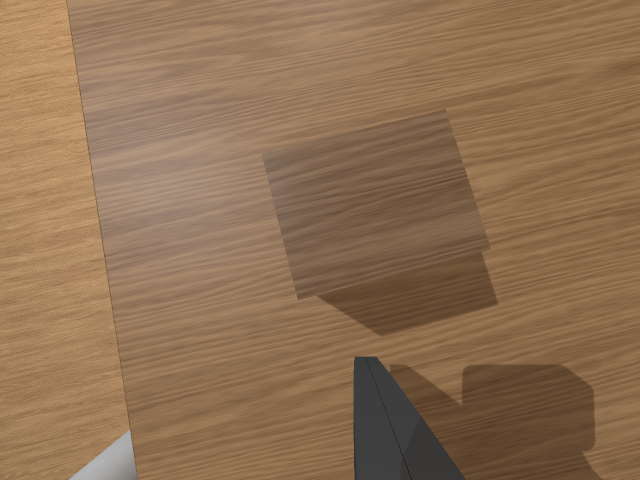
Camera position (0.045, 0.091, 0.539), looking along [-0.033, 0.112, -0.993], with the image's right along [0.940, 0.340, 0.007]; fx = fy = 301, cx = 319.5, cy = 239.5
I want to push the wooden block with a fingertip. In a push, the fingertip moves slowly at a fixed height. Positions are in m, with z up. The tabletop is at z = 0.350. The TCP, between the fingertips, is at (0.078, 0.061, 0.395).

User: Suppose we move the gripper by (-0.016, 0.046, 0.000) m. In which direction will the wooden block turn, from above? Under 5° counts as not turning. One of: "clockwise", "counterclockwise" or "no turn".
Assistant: no turn

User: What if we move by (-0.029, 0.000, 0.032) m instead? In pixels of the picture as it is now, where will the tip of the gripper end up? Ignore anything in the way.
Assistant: (301, 356)
